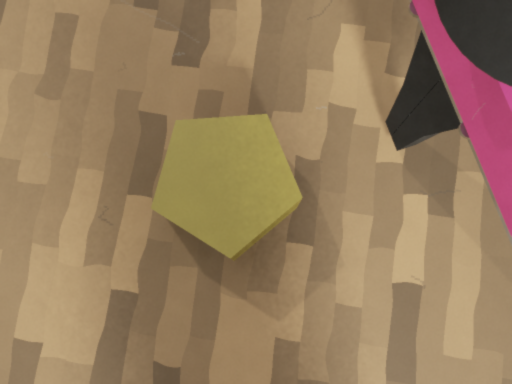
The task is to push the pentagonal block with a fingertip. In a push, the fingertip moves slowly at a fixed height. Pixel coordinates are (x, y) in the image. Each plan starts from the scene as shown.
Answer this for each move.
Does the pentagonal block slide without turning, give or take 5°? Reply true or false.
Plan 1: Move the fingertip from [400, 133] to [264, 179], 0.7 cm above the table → true
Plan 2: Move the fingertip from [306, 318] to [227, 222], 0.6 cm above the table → false
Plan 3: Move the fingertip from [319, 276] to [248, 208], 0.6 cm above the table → true
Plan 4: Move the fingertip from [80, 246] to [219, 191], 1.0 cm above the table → true
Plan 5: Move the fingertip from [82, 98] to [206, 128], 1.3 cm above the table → false
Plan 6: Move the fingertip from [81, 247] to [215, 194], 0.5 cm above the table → true
